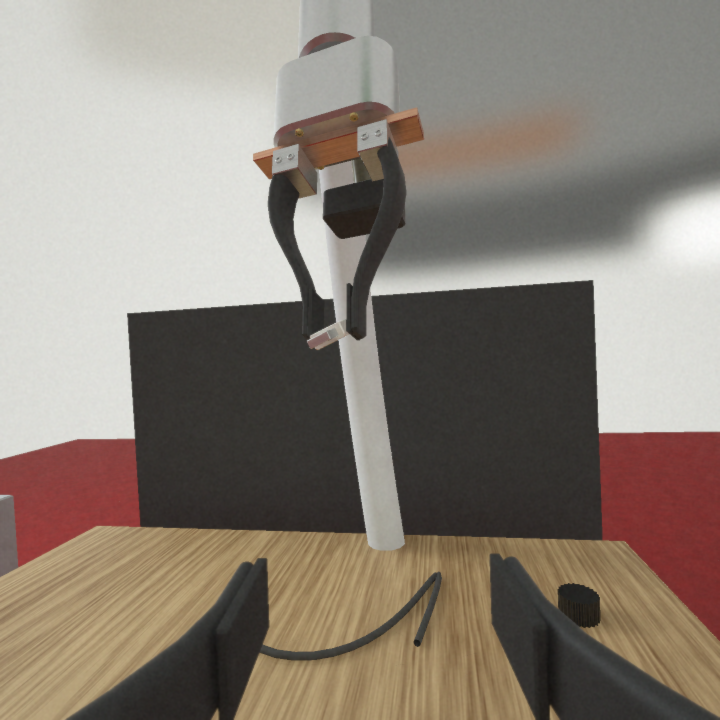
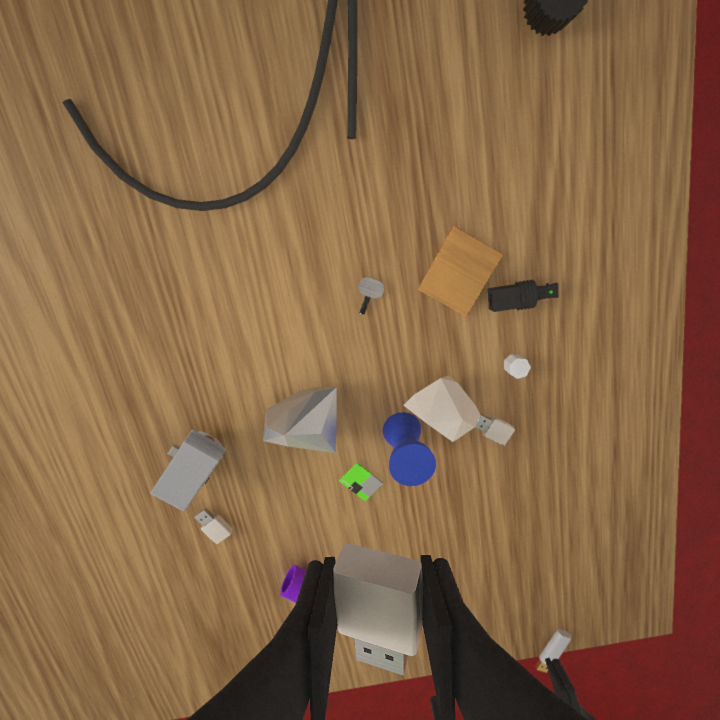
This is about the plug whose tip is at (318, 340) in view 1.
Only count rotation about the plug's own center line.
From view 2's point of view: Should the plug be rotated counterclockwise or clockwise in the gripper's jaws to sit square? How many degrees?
18 degrees counterclockwise
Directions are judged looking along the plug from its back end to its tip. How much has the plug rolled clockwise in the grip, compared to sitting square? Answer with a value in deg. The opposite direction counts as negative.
18
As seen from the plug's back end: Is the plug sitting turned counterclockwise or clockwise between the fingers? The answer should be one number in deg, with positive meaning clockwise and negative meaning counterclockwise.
18
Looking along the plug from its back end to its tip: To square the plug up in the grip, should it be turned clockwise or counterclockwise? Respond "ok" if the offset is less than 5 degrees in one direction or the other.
Counterclockwise
